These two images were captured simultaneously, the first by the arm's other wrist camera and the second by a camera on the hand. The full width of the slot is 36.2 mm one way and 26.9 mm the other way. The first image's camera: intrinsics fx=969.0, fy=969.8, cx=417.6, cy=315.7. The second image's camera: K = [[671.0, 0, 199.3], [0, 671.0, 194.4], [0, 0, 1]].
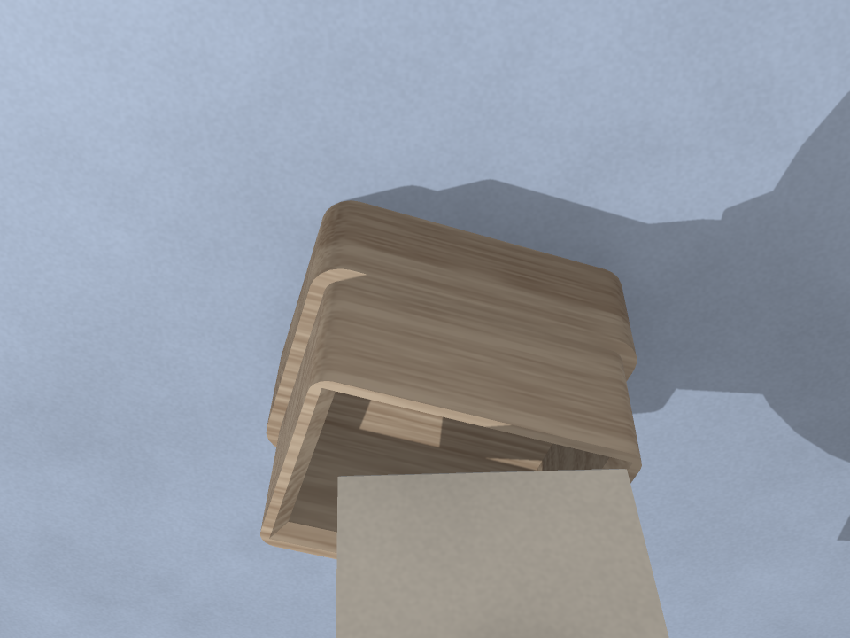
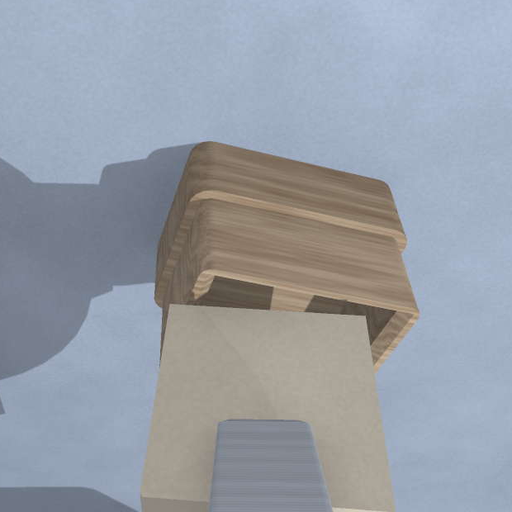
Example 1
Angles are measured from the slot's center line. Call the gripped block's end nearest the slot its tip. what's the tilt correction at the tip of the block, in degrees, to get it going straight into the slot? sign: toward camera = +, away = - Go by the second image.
+4°
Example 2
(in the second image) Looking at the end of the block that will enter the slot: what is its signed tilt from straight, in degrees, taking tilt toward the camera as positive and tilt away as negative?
-4°
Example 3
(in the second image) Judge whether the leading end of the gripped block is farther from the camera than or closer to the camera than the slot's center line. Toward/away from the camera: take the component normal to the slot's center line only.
Closer
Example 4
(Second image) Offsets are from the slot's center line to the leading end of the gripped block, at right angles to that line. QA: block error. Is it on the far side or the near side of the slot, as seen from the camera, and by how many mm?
Near side, 1.8 mm
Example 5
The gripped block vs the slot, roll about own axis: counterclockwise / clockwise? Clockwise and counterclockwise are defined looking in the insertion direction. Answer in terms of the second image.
Counterclockwise
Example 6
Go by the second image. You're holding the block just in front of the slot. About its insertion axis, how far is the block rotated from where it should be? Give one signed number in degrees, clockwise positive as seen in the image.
-16°
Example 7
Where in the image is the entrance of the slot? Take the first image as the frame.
(442,502)
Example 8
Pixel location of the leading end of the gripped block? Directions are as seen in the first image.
(476,530)
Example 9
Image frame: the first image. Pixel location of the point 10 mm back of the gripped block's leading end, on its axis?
(483,599)
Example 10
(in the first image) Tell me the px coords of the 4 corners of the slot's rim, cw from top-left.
(334,403), (611,469), (532,585), (286,533)
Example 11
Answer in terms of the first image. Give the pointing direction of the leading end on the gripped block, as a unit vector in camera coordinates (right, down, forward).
[-0.05, -0.70, 0.71]
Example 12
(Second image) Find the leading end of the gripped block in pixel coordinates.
(262,354)
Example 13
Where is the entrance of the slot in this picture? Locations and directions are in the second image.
(283,344)
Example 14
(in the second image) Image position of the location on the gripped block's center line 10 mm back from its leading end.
(262,399)
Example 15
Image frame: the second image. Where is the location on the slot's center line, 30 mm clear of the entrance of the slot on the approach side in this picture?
(301,496)
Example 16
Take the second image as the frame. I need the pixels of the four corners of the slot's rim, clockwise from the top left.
(215,283), (399,318), (340,395), (177,368)
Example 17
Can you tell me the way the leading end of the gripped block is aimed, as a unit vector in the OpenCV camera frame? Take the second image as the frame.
[0.08, -0.60, 0.79]
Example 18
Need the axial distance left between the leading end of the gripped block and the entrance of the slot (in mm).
3.3
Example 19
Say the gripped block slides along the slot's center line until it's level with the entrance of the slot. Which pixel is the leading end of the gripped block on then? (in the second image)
(261,340)
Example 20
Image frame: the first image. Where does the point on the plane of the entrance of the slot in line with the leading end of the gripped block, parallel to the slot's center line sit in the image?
(475,509)
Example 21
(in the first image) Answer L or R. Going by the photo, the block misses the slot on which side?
R
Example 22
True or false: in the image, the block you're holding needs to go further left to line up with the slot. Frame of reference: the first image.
True
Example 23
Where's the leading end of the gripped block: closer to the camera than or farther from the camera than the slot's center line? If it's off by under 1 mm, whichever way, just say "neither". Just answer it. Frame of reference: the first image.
Farther
